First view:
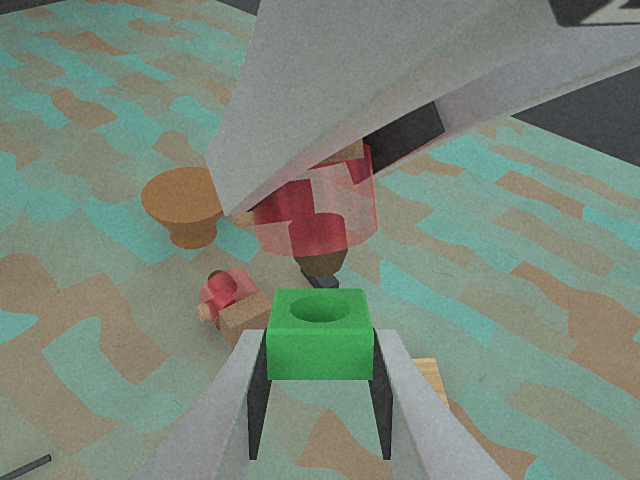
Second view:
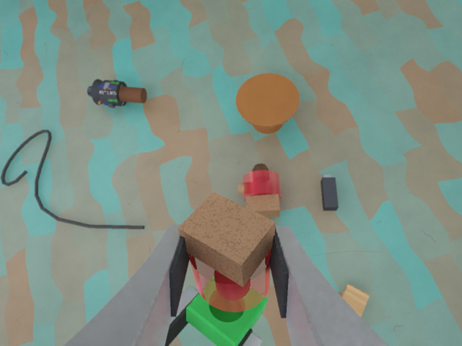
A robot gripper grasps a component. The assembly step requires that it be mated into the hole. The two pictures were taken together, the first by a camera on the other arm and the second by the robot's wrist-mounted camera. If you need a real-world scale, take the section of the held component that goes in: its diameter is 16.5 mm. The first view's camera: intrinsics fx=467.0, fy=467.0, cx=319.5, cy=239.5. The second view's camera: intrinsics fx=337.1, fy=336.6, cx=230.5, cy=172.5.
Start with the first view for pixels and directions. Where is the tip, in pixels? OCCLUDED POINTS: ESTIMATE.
(323, 268)
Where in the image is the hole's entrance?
(320, 308)
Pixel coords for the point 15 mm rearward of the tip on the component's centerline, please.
(315, 222)
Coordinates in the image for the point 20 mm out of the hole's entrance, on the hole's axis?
(320, 246)
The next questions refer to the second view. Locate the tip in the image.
(233, 289)
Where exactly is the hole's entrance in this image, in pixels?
(227, 303)
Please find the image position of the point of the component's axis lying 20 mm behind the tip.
(231, 266)
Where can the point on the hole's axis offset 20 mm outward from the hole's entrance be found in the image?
(231, 284)
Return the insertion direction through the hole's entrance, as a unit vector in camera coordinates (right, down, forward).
[-0.10, 0.73, 0.68]
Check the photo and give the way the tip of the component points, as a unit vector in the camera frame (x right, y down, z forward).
[0.07, 0.74, 0.67]
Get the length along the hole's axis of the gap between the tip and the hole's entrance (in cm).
1.22
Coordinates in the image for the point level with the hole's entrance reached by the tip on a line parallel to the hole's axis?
(231, 301)
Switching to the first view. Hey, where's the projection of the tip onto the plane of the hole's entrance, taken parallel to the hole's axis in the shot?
(322, 304)
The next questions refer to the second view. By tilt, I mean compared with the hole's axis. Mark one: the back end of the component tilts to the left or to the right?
left
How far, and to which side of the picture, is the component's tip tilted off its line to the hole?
9° to the right
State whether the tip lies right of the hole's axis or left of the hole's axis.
right
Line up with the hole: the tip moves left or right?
left
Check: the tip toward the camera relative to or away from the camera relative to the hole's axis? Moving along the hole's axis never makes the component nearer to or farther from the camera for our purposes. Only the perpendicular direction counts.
away
